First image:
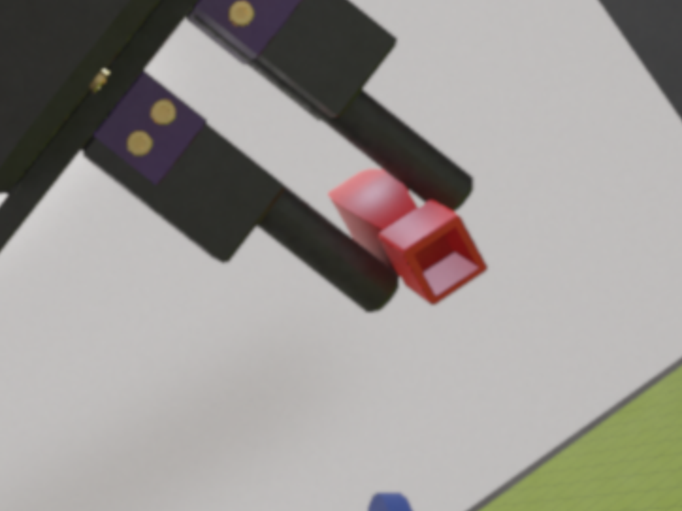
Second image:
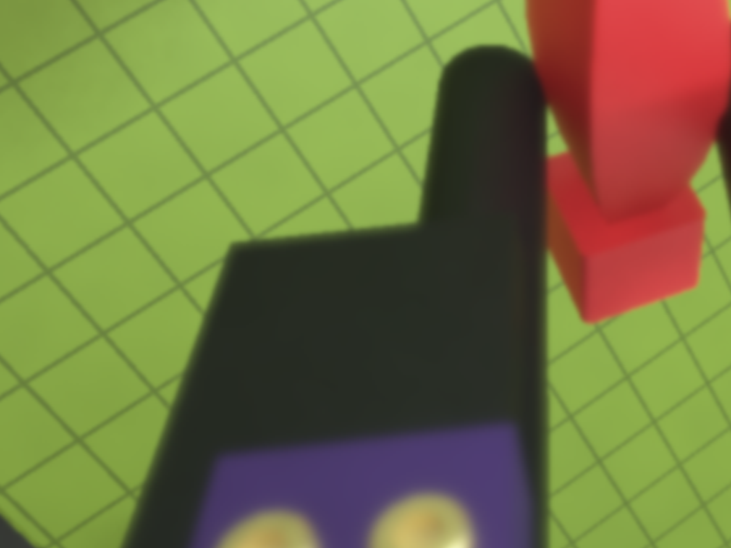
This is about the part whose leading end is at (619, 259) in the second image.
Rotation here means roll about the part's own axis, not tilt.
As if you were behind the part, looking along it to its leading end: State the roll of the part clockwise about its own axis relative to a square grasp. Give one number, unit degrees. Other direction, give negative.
-19

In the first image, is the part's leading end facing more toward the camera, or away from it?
Toward

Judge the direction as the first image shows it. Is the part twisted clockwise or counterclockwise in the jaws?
Clockwise

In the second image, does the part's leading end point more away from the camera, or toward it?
Away
